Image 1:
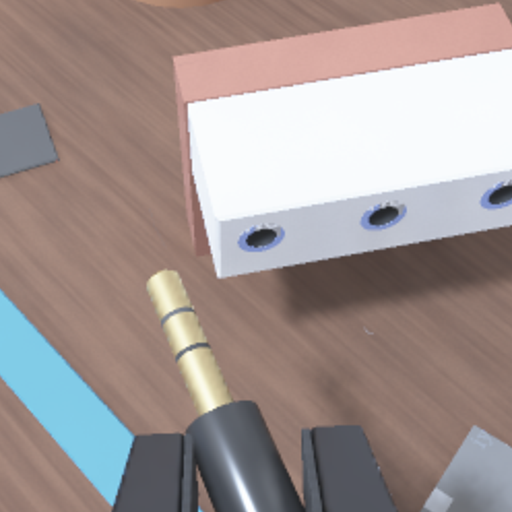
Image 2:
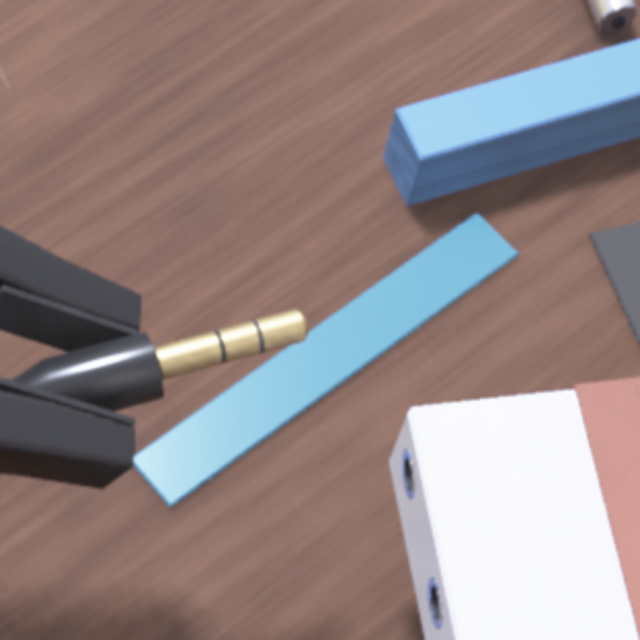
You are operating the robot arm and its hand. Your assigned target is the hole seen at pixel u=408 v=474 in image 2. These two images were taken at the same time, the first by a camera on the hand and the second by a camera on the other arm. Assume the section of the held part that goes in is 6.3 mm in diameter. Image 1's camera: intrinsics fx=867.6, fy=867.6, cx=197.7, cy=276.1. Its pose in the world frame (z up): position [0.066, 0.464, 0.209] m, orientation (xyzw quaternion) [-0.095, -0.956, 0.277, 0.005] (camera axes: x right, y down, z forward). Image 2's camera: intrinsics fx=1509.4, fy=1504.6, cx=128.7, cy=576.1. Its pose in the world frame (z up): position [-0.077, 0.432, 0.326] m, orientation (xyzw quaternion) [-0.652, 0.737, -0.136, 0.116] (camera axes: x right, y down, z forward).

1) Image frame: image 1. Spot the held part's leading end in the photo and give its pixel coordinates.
(160, 277)
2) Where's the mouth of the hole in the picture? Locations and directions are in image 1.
(261, 238)
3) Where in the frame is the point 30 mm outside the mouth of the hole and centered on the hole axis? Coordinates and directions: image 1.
(294, 359)
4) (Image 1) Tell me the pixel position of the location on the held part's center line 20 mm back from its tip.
(200, 370)
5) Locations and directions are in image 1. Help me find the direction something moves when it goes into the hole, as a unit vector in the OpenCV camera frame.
[-0.18, -0.83, 0.53]
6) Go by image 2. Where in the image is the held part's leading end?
(304, 324)
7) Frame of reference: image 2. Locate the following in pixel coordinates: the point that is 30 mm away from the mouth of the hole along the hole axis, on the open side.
(259, 491)
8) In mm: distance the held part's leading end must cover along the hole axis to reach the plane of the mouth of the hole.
19.6 mm
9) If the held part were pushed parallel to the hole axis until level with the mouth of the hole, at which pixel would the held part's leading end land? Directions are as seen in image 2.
(406, 313)
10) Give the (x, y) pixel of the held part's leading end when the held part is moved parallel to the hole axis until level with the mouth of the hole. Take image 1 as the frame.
(144, 193)
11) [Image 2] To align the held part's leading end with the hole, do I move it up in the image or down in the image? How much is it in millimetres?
31.1 mm down
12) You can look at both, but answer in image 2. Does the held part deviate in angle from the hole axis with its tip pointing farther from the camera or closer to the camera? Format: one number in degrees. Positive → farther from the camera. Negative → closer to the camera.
4
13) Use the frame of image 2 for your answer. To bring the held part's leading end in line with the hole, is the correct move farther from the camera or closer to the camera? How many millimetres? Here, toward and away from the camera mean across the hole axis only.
9.9 mm farther
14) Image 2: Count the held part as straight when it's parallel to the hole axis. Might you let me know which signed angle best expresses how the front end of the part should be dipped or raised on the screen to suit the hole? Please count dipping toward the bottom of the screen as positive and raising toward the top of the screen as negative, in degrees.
+9°
